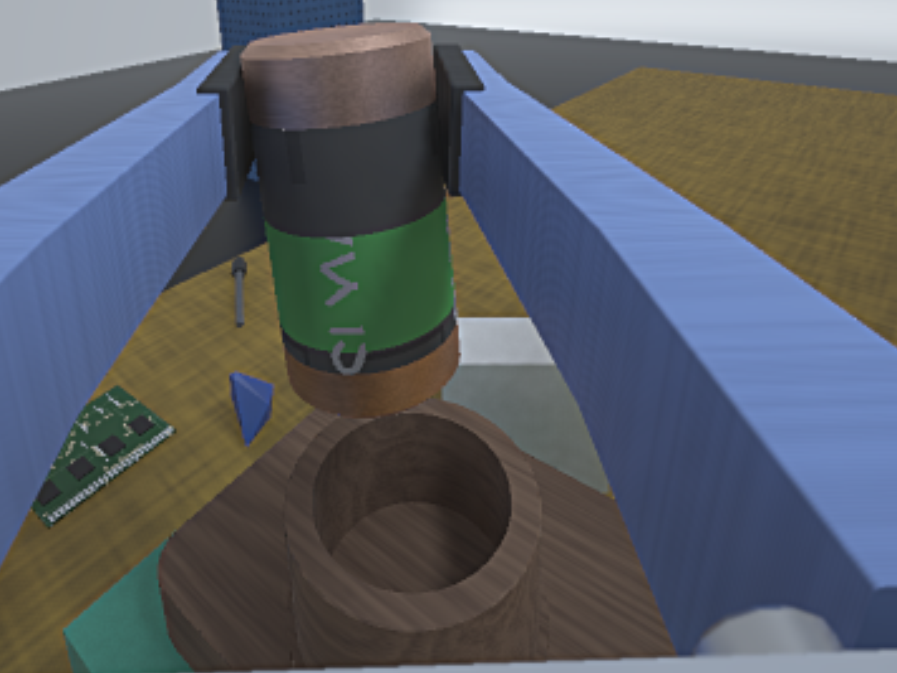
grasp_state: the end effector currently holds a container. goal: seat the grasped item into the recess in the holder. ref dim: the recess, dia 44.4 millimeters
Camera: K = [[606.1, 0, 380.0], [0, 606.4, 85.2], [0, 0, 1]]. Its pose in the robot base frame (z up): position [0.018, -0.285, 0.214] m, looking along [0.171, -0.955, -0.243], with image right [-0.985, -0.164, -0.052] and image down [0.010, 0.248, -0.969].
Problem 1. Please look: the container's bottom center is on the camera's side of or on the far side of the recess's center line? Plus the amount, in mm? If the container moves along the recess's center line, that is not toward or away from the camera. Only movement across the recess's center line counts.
camera's side, 1.5 mm
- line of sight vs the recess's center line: 42°
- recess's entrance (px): (410, 489)
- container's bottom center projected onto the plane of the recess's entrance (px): (383, 496)
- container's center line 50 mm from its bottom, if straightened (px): (360, 135)
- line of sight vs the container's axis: 56°
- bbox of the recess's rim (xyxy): [312, 413, 511, 593]

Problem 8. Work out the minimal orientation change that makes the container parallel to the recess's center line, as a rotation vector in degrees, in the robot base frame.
[-3, -4, 0]
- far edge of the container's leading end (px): (374, 321)

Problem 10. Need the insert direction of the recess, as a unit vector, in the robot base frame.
[0.00, 0.00, -1.00]

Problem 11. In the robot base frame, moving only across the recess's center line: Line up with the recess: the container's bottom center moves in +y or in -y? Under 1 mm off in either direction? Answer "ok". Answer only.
-y
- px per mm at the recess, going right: 4.5

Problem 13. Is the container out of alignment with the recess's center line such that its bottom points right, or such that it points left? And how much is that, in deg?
right, 3°

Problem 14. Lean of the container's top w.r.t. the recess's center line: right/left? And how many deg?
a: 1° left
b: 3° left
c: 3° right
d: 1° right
b

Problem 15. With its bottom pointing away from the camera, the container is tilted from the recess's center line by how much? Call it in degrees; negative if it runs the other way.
-4

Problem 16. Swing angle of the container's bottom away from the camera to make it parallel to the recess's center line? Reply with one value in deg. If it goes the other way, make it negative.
4
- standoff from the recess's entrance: 34.5 mm

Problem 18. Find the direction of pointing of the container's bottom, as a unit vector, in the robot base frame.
[-0.07, 0.06, -1.00]
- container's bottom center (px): (374, 363)
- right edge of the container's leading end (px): (450, 355)
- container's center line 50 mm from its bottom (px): (346, 130)
